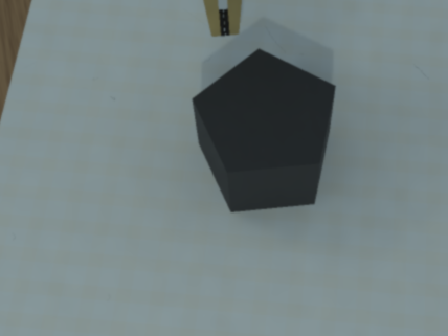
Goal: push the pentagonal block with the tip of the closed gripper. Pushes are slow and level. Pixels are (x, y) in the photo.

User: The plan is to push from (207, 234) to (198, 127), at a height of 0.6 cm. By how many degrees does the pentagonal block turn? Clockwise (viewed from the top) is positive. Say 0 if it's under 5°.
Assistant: 15
